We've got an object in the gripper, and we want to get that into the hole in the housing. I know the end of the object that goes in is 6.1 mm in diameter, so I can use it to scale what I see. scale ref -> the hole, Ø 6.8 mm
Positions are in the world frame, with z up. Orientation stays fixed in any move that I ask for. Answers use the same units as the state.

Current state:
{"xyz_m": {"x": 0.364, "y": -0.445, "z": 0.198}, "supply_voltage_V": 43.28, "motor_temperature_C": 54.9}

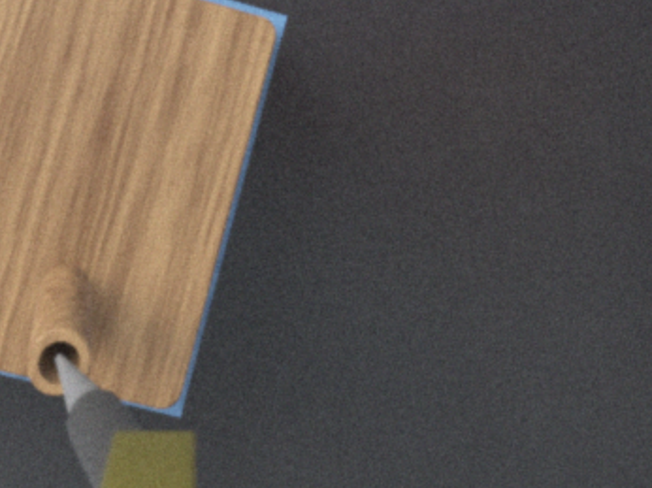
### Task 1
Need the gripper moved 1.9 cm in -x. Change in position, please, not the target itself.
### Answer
{"x": -0.019, "y": 0.000, "z": 0.000}
